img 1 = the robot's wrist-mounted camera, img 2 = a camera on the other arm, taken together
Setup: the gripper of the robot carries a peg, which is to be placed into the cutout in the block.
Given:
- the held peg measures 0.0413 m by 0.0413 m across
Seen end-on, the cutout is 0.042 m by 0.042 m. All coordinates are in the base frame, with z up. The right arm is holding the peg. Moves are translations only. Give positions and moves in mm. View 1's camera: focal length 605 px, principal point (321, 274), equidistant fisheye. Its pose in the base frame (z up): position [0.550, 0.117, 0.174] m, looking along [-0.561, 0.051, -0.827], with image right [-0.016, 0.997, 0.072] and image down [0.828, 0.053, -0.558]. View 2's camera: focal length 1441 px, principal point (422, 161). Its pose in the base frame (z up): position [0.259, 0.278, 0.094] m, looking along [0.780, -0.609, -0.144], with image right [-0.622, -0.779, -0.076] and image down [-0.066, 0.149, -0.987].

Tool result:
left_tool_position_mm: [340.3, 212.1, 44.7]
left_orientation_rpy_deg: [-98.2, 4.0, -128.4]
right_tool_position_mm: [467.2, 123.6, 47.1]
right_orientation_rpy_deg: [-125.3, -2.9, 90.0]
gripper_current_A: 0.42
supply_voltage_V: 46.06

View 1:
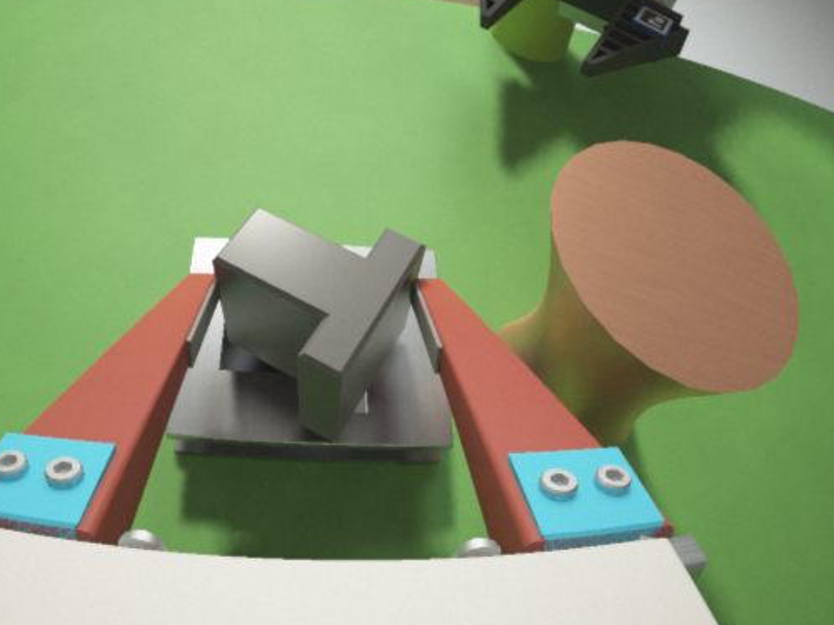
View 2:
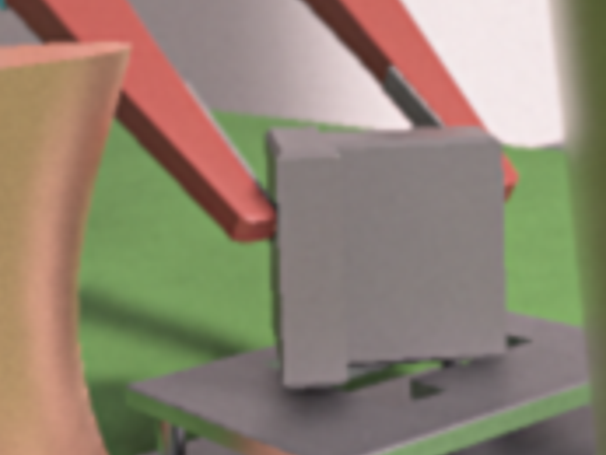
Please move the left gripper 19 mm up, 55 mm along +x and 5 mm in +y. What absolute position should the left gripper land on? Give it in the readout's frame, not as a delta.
[395.3, 217.1, 63.7]
